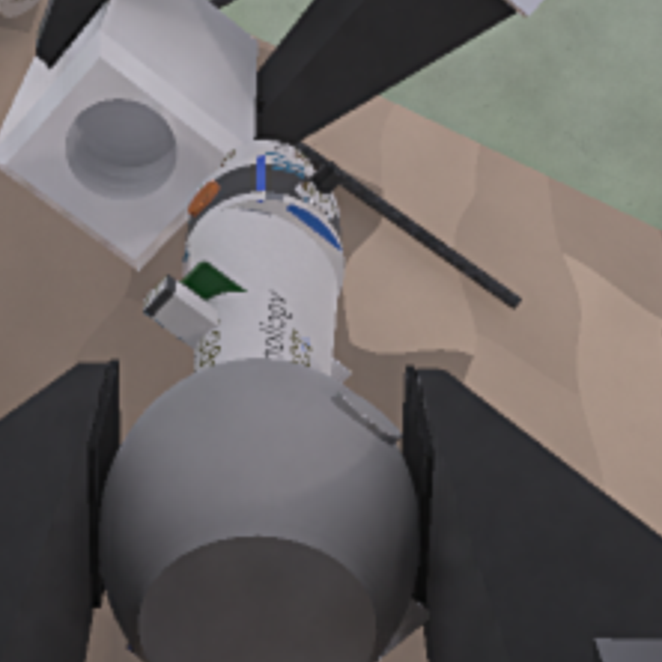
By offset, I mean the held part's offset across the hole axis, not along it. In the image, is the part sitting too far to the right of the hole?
Yes
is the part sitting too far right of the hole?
yes
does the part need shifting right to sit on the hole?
no
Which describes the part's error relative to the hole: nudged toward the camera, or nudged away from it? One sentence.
It's nudged toward the camera.
